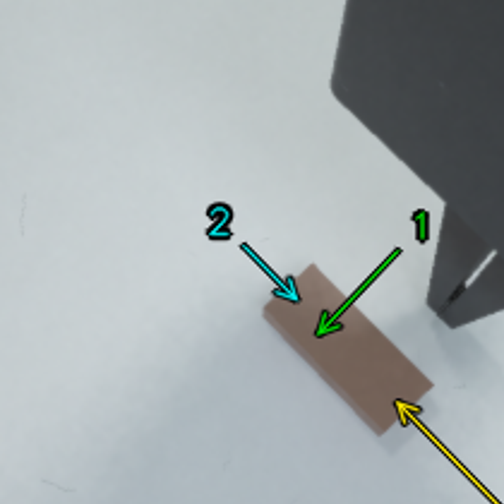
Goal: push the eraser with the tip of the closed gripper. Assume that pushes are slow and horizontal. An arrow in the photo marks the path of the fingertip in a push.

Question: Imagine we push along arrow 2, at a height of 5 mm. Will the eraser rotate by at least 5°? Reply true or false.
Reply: false
